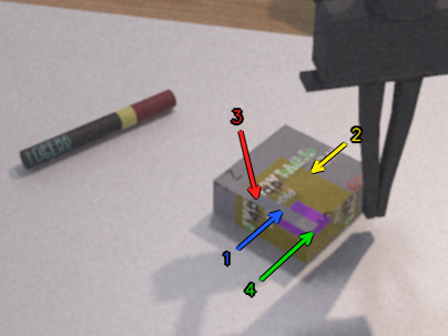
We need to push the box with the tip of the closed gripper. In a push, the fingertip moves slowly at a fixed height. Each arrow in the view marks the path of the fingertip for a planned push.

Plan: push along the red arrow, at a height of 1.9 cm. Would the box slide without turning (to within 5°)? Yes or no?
No
